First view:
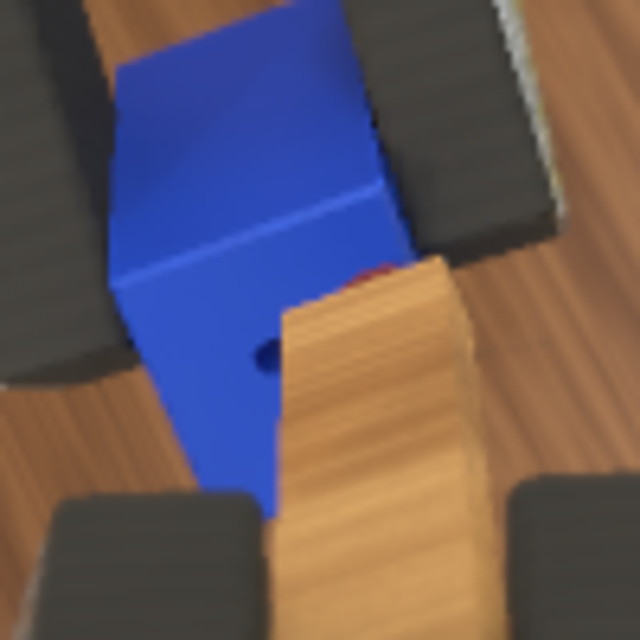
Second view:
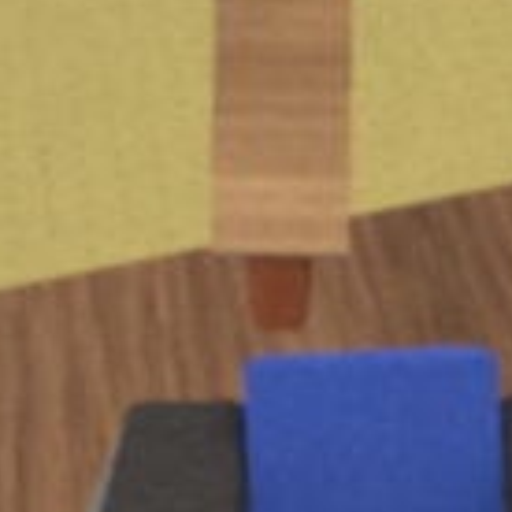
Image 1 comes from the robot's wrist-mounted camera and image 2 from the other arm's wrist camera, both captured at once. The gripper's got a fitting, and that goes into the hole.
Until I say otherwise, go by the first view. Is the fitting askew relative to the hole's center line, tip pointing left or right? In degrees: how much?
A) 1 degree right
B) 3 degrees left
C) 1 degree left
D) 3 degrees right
D
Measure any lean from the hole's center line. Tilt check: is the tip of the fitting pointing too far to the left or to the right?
right
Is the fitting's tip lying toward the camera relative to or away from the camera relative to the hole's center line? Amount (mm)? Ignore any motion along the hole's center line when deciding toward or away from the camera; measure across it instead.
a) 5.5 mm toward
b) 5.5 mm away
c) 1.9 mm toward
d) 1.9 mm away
a
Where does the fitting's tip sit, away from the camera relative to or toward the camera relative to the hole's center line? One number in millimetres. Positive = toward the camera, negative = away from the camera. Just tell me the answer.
5.5
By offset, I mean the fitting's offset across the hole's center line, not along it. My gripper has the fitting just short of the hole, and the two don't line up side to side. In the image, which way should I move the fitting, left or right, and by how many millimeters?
Left, 6.3 mm
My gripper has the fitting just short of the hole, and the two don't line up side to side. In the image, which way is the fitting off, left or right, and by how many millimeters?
Right, 6.3 mm
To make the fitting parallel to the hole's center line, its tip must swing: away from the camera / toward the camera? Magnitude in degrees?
away, 1 degree
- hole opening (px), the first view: [292, 350]
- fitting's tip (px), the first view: [375, 277]
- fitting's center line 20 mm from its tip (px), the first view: [381, 412]
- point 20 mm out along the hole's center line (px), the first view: [307, 482]
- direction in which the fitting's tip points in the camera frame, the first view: [-0.02, -0.49, 0.87]
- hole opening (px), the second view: [367, 353]
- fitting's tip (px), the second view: [278, 331]
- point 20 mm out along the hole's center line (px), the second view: [356, 117]
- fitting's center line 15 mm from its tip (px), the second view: [281, 149]
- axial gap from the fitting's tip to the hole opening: 2.2 mm
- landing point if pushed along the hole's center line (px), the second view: [279, 358]
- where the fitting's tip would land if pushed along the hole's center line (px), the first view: [372, 265]
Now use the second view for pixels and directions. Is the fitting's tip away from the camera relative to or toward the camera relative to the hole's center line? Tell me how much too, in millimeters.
toward, 4.0 mm
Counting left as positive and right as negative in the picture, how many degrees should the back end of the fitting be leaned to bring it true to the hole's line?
3°
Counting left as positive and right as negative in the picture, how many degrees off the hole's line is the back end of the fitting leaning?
-3°
